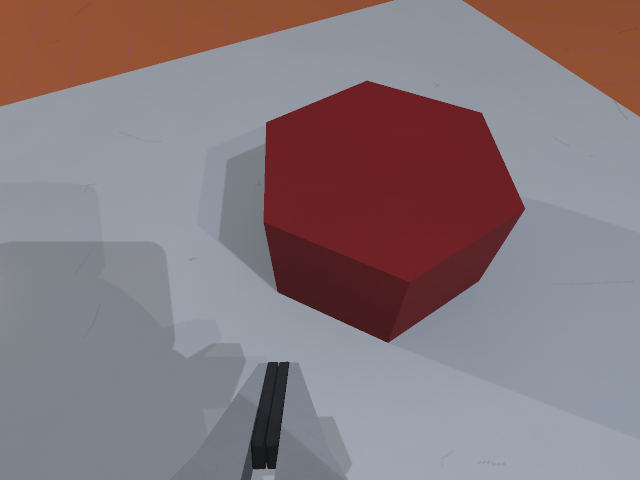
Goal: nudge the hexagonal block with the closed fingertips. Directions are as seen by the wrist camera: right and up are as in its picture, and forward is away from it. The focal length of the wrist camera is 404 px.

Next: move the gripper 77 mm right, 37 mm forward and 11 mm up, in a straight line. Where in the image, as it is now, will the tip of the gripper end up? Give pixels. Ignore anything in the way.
(523, 301)

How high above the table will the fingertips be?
12 mm

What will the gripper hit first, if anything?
Nothing
